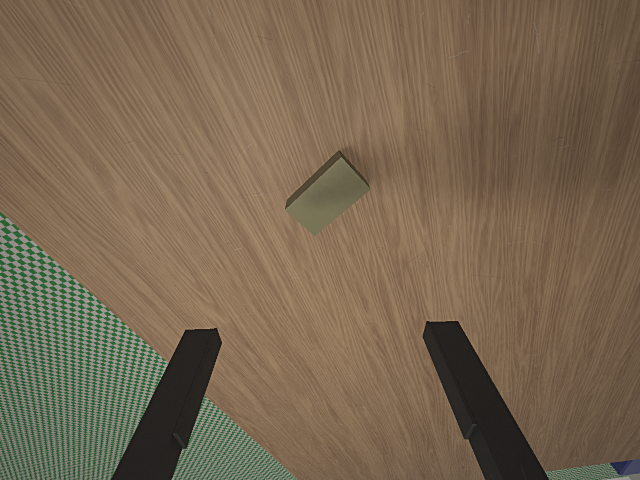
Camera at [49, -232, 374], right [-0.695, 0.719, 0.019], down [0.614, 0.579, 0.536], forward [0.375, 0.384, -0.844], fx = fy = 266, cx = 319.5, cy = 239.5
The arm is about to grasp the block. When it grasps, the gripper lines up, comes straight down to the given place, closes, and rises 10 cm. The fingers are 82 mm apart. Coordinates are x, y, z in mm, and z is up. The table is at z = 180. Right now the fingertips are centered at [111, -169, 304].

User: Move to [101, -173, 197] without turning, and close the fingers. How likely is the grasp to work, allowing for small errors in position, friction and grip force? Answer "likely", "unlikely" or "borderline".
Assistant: borderline
